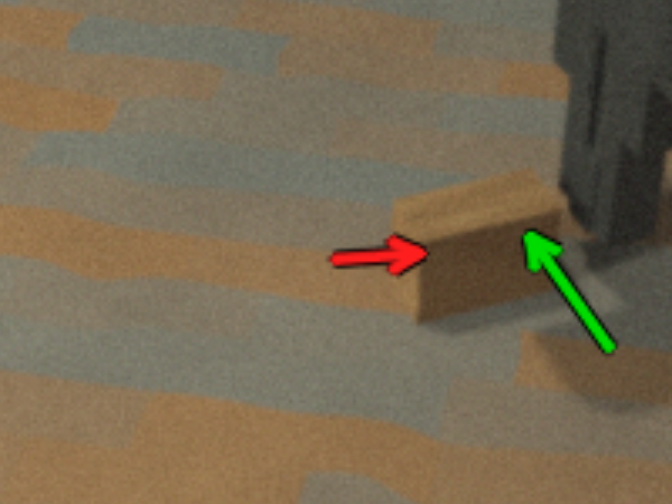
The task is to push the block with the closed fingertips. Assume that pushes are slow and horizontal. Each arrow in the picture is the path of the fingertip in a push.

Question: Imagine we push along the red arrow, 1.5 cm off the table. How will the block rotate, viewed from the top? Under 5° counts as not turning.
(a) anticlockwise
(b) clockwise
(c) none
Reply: c
